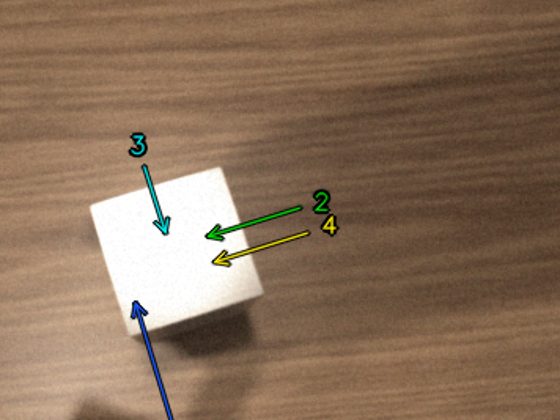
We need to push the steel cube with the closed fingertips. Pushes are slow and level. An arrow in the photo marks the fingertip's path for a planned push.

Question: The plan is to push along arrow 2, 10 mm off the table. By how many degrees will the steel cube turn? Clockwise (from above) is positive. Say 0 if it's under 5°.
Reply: -21

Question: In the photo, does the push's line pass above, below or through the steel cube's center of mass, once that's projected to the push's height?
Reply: Above it

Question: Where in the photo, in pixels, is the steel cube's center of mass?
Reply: [177, 264]

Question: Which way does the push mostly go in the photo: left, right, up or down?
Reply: left

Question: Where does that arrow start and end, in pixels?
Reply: From [300, 207] to [208, 236]
